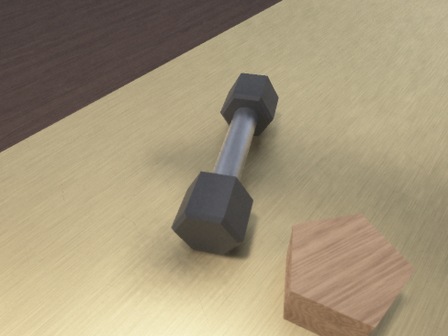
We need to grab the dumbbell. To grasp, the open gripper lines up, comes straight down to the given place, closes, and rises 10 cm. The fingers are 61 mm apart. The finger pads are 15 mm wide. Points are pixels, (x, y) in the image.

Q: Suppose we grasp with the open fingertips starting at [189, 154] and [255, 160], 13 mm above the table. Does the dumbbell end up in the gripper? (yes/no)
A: yes
